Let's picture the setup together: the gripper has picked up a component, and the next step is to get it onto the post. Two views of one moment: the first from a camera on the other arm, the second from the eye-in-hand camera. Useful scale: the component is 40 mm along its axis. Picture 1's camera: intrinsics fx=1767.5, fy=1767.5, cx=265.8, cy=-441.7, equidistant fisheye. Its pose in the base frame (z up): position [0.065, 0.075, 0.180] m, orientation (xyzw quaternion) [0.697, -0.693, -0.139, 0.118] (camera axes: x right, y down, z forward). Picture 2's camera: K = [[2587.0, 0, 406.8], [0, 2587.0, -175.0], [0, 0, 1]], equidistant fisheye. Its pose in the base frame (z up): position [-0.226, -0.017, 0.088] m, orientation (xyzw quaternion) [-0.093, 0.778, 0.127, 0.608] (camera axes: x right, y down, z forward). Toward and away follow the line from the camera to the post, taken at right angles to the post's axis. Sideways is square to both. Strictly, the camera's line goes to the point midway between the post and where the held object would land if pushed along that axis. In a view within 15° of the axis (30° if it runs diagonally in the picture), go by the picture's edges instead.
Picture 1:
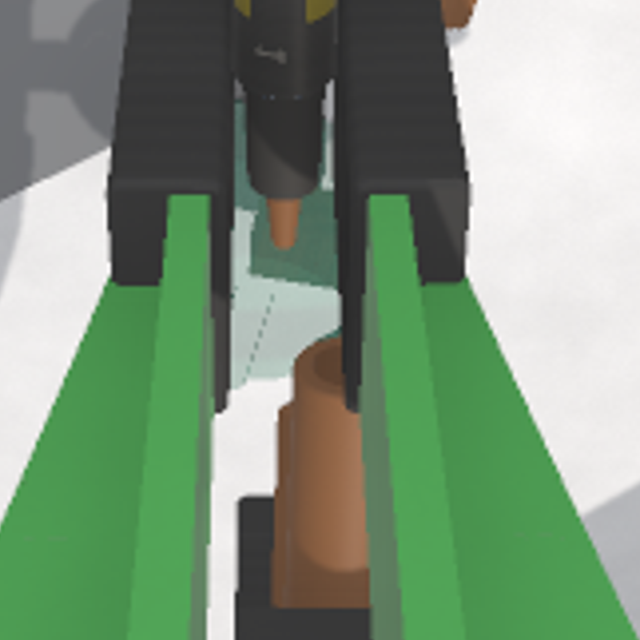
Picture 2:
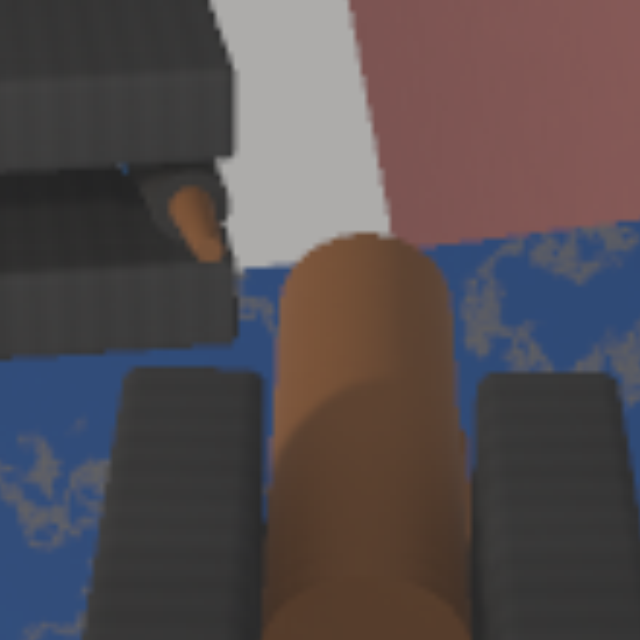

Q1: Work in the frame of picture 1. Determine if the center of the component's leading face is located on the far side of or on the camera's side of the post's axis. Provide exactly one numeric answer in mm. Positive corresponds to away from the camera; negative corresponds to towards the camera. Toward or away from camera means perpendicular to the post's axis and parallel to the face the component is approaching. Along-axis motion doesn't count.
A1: 6.8
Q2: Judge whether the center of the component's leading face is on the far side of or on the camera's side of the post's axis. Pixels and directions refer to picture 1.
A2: far side
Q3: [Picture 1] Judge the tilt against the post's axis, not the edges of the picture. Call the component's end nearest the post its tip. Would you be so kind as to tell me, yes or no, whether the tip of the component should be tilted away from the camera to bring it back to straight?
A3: No
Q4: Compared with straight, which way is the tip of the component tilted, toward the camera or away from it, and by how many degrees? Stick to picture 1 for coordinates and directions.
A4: Away from the camera, 14°
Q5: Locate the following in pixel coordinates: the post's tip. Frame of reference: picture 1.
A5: (283, 241)
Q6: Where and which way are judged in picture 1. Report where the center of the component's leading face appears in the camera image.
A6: (351, 365)
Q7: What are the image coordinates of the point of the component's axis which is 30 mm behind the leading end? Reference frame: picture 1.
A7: (339, 581)
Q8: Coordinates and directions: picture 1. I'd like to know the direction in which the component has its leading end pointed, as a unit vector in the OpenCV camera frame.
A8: [0.02, -0.99, -0.13]
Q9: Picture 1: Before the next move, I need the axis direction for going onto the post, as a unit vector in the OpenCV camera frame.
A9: [0.00, -0.93, -0.37]
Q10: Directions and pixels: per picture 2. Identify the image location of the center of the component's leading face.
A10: (365, 306)
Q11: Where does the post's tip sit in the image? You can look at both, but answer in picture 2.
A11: (209, 250)
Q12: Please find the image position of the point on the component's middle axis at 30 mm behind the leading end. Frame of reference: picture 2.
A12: (366, 554)
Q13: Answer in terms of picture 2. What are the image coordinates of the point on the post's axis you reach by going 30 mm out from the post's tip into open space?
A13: (291, 446)
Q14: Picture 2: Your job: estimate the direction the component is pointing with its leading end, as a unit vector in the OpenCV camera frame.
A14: [-0.01, -0.32, 0.95]
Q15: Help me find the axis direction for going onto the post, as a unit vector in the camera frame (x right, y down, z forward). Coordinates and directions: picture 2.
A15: [-0.25, -0.30, 0.92]
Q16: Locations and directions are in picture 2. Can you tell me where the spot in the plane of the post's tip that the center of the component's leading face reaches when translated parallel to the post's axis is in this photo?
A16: (291, 161)
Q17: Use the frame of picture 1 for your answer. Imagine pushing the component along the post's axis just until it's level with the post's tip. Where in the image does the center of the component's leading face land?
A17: (358, 193)
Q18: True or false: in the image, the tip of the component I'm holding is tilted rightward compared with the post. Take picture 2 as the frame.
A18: True
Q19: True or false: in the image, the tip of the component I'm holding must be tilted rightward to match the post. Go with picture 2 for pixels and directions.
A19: False
